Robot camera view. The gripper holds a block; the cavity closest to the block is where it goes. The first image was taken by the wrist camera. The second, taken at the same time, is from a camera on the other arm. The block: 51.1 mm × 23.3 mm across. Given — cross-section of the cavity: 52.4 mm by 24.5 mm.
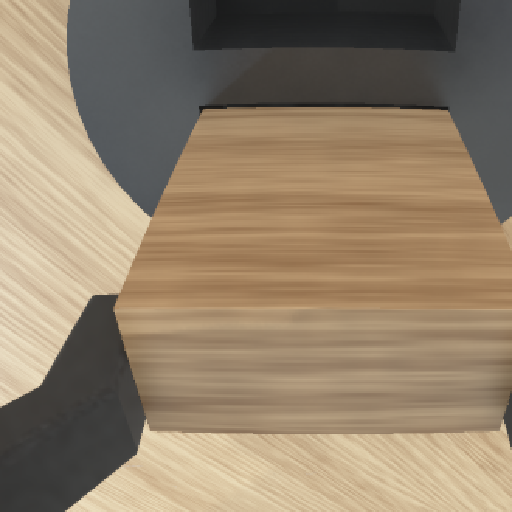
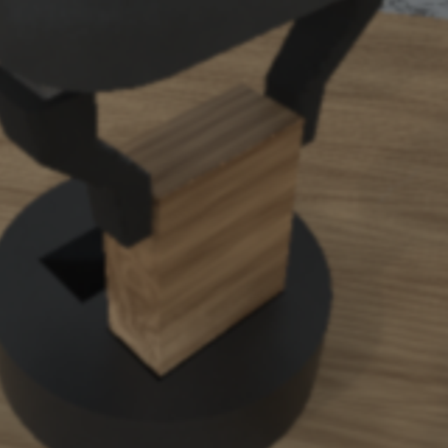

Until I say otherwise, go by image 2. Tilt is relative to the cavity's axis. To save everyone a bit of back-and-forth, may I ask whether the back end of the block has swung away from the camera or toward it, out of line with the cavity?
Away
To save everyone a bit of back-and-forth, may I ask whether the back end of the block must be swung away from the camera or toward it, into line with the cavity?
Toward
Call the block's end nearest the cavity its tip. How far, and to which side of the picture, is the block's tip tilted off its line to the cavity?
2° to the right
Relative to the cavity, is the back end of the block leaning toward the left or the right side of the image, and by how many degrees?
Toward the left side, 2 degrees
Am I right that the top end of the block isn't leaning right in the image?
Yes
